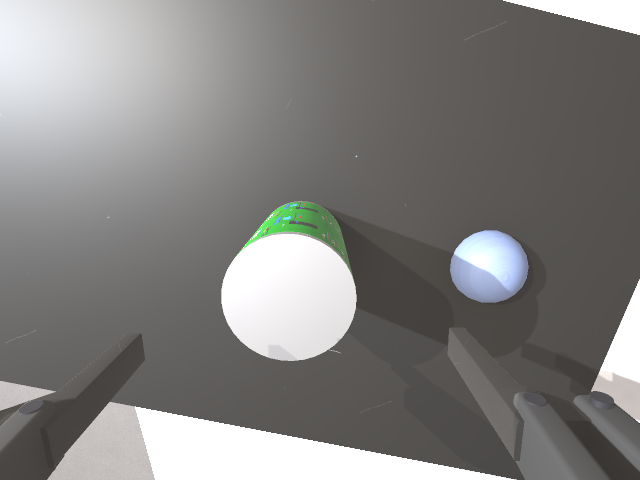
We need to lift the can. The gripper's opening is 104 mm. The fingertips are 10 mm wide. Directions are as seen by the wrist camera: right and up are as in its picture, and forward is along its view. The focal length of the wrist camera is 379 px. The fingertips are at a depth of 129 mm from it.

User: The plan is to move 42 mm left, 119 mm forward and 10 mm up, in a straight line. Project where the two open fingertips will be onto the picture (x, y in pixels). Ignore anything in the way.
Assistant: (163, 279) and (321, 276)

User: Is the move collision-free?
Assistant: No
